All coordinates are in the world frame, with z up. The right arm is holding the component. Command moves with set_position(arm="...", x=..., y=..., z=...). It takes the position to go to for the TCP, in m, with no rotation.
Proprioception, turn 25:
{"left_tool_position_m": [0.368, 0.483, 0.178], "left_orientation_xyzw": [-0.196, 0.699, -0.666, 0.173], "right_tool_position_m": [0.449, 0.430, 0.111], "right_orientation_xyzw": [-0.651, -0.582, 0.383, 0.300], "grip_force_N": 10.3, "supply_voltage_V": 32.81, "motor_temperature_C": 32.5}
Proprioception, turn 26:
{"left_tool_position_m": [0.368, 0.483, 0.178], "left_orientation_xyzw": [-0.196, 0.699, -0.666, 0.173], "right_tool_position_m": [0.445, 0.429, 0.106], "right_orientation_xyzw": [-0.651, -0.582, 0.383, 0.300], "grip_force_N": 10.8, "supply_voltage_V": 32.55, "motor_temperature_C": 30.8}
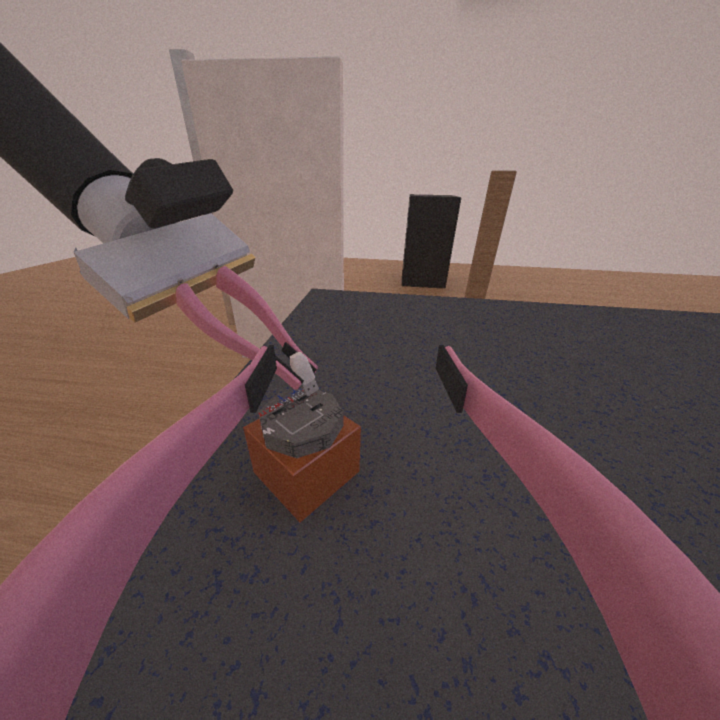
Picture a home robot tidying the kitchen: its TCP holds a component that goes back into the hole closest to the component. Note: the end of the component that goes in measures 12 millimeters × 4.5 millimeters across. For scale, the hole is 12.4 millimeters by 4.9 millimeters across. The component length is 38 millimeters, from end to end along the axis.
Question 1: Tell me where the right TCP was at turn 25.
[0.449, 0.430, 0.111]

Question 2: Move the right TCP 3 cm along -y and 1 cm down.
set_position(arm="right", x=0.445, y=0.399, z=0.096)
